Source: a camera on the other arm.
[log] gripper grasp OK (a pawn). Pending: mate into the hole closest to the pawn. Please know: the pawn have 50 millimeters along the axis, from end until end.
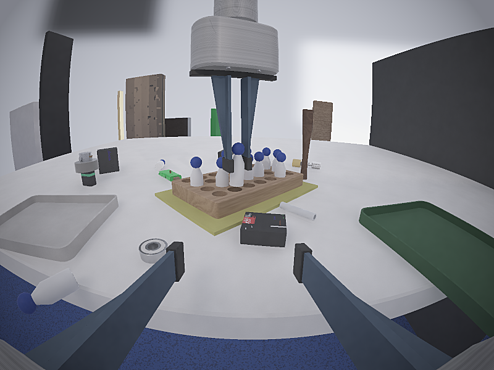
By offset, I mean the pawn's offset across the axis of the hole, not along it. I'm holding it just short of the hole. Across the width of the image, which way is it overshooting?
To the right.
